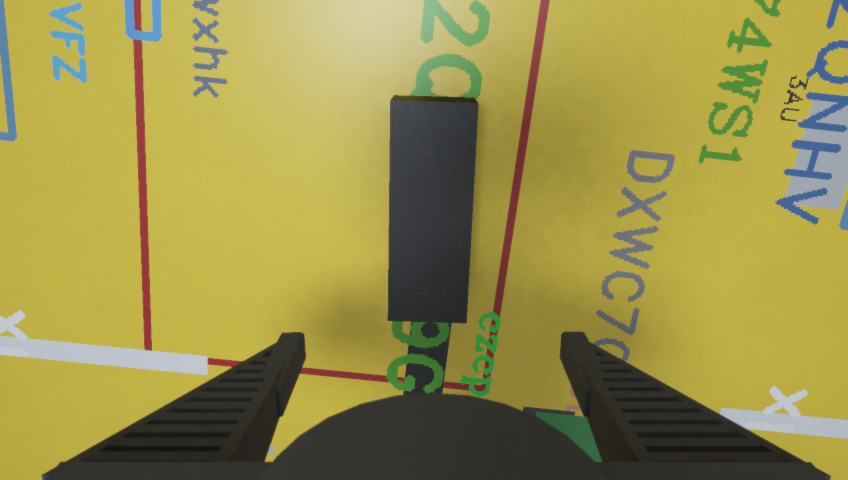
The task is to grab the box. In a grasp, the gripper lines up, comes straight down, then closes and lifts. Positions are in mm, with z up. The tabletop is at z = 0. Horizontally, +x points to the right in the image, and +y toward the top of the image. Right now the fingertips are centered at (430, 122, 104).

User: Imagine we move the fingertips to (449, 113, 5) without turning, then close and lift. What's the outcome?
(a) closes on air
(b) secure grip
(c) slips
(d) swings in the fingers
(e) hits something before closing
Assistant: e

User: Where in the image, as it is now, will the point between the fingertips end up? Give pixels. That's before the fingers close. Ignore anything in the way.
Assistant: (478, 252)
